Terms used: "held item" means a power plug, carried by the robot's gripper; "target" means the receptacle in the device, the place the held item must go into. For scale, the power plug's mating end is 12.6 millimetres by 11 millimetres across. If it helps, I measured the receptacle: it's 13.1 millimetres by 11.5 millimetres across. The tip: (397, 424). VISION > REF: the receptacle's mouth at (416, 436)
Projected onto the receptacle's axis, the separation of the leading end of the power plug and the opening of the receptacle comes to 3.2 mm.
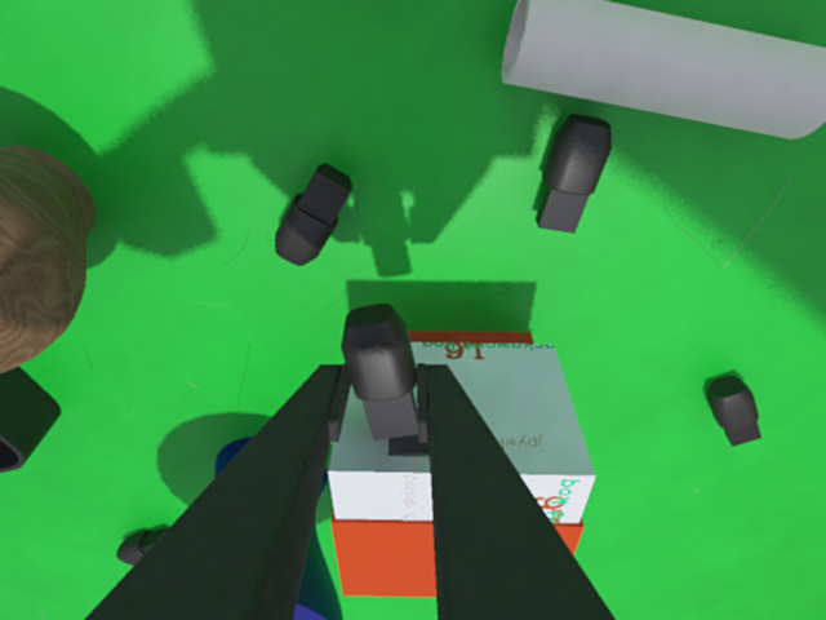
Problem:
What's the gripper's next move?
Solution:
Tilt the power plug's back end 11° to the right and 9° toward the viewer, pivoting on its tip. Move the power plug 0.54 cm to the right and 0.15 cm toward the viewer. Then slide it straight in.

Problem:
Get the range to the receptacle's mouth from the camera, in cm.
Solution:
14.6 cm

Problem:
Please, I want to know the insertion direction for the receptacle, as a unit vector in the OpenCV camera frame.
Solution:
[0.00, 0.80, 0.60]

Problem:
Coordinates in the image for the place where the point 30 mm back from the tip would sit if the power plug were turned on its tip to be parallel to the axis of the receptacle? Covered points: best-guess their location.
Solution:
(395, 341)

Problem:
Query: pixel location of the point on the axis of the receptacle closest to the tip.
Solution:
(417, 428)

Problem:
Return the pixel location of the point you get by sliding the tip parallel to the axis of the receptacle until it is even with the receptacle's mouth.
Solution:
(397, 431)
